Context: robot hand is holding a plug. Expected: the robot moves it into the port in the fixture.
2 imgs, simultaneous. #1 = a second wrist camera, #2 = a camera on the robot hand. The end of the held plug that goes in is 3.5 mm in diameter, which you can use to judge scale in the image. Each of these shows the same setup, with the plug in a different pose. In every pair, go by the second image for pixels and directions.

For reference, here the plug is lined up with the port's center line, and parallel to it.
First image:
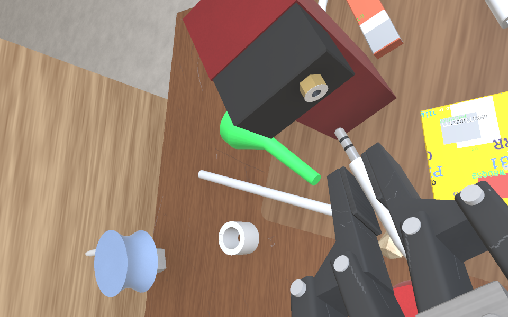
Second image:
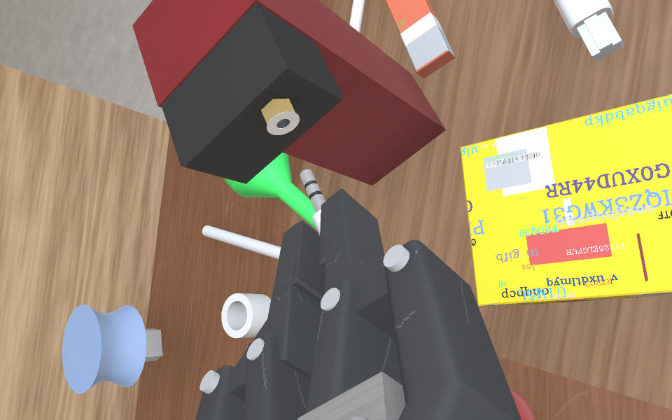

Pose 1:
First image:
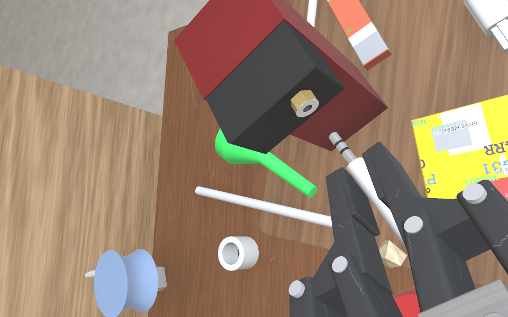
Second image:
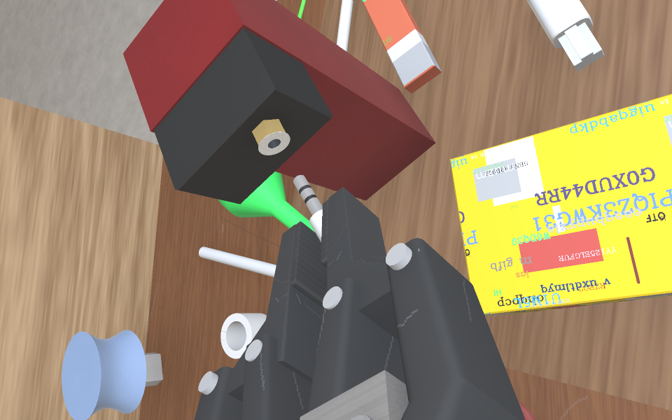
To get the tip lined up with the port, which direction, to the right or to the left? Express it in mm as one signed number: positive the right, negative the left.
-1.7
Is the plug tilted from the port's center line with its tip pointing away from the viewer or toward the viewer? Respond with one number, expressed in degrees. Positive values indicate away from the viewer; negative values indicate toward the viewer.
1.8
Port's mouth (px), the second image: (274, 143)
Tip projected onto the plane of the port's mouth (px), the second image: (277, 136)
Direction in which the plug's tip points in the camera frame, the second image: [-0.46, -0.75, 0.48]
